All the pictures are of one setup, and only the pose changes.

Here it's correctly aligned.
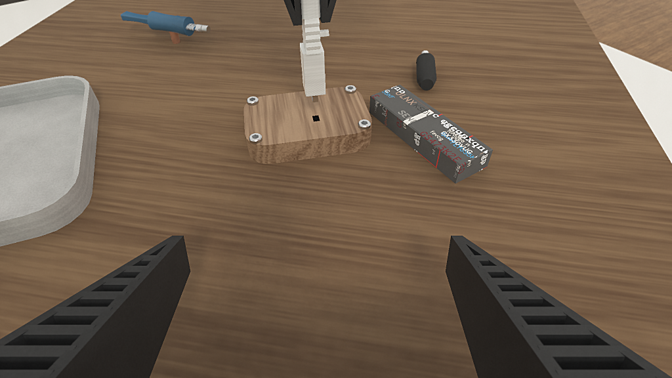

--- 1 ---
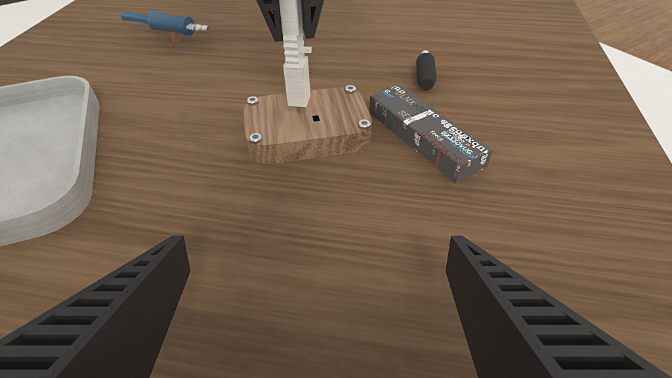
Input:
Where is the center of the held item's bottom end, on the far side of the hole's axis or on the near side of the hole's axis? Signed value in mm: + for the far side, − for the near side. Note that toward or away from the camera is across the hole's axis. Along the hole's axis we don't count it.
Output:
+4.7
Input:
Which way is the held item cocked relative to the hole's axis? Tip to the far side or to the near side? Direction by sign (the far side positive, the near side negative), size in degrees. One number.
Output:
0
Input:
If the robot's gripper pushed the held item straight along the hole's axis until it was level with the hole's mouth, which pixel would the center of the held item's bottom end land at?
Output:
[300, 114]
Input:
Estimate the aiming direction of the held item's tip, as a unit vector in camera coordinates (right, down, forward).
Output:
[0.02, 0.69, 0.72]

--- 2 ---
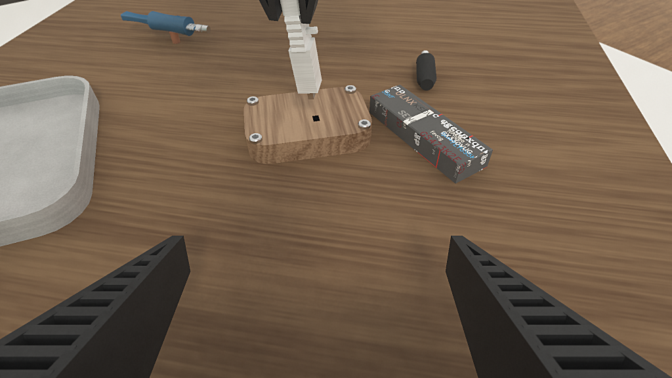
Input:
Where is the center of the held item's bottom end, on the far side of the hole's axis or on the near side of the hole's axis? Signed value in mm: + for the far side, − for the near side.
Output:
-3.8
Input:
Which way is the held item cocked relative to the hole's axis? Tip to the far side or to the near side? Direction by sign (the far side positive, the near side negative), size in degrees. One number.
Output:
+2
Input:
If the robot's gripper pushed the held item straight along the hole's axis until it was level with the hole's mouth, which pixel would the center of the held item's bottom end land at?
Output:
[313, 122]
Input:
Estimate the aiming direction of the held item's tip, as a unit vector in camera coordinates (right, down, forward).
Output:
[0.13, 0.66, 0.74]
